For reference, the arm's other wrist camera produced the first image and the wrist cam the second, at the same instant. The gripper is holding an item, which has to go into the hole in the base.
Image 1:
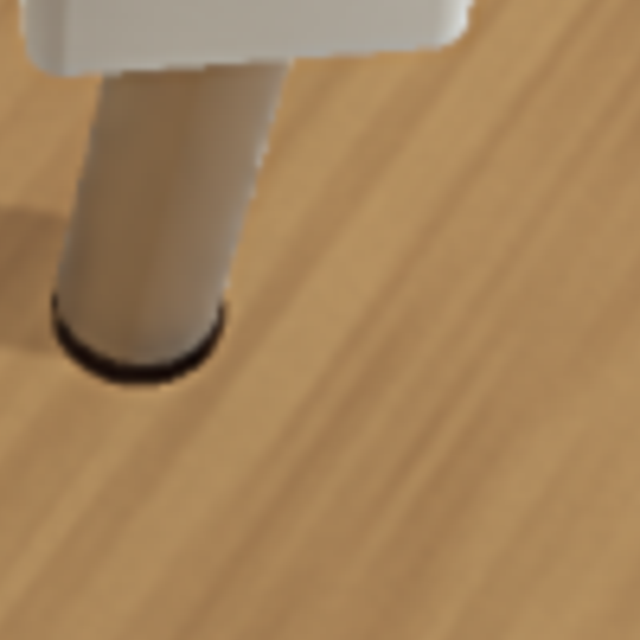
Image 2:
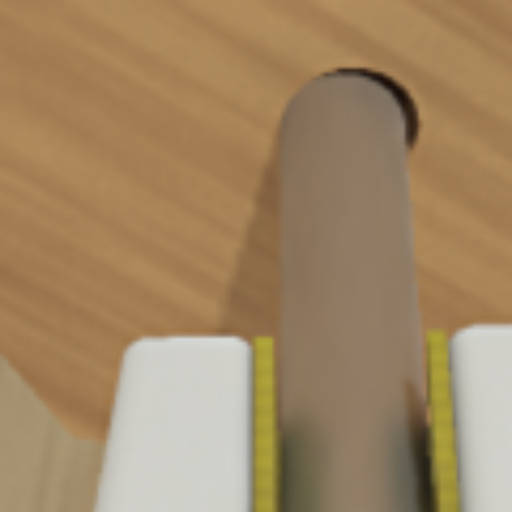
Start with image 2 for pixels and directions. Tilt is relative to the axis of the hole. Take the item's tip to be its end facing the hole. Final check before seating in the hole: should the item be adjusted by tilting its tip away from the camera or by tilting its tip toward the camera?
It should be adjusted by tilting its tip 6° toward the camera.

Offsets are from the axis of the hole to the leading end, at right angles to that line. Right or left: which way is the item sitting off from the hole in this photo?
left

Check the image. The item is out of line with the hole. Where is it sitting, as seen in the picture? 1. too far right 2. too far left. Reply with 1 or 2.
2

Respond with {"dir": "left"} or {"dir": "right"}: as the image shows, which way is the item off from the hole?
{"dir": "left"}
